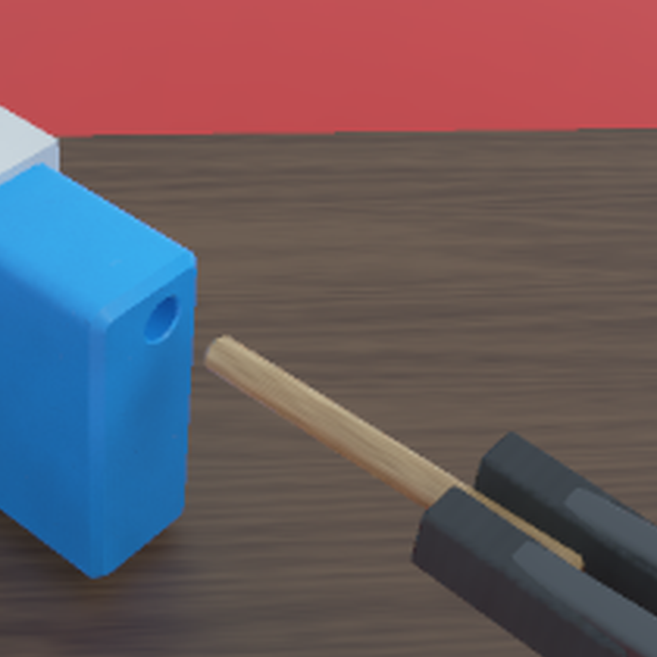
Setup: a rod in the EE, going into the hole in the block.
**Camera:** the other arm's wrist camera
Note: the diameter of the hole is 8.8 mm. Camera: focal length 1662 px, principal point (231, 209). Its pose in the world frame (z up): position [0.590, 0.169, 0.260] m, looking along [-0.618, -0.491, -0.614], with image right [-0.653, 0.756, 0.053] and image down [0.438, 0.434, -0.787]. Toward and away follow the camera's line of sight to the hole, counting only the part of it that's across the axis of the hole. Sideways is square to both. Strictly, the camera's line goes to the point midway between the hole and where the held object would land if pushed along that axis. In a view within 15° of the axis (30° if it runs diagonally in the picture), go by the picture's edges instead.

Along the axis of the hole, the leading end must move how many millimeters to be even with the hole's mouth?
10 mm
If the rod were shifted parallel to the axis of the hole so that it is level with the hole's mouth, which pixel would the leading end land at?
(170, 322)
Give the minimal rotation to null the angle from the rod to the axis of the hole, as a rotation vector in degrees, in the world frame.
[0, 0, 0]
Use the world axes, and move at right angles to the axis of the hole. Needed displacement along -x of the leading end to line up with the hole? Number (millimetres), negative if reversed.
-2
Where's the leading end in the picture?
(213, 349)
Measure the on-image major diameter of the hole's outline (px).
49
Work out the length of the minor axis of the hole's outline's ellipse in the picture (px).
24
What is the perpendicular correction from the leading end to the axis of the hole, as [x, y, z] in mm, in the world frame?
[1.9, 0.0, 1.7]
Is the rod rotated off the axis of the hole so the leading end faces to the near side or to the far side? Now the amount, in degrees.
0°
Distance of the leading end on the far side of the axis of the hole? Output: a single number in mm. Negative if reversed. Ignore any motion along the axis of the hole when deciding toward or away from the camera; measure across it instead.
3
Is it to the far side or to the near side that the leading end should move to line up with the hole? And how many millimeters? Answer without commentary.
3 mm to the near side
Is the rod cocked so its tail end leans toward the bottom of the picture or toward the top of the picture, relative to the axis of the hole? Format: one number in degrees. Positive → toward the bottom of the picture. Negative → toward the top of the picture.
0
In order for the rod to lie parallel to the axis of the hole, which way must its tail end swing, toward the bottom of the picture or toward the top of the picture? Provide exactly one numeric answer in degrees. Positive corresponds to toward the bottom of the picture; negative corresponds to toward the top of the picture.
0
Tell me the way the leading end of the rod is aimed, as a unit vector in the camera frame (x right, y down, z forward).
[-0.76, -0.43, 0.49]
